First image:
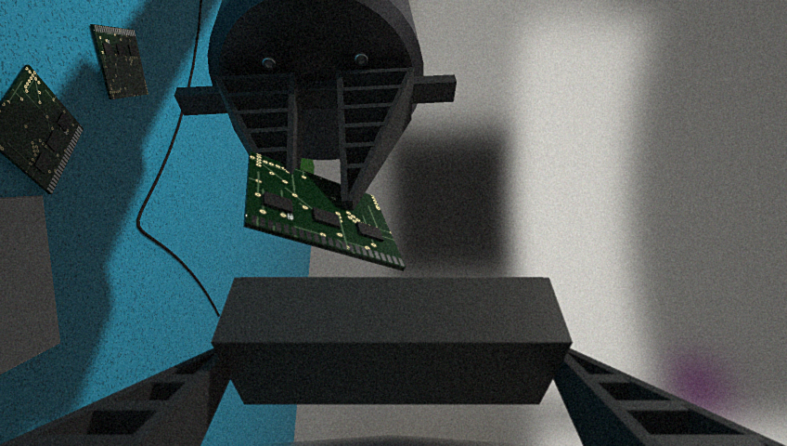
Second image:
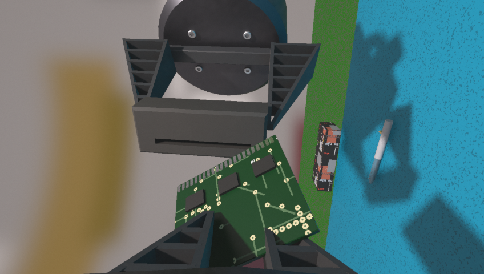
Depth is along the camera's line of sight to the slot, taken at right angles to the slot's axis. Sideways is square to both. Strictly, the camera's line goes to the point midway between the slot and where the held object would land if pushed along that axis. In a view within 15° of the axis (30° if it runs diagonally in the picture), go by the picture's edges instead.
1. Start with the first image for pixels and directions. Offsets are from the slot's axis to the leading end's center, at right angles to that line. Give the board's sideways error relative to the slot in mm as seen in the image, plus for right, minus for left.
-14 mm
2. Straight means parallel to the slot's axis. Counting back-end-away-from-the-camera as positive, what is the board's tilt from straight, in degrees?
10 degrees
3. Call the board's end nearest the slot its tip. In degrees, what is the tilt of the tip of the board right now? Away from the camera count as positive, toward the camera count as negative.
-10°
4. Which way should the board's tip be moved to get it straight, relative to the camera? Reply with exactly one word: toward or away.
away
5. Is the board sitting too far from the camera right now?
No
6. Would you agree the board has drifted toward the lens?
Yes
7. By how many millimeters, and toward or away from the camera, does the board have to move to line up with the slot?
2 mm away from the camera.
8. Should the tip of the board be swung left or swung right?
It should be swung left.
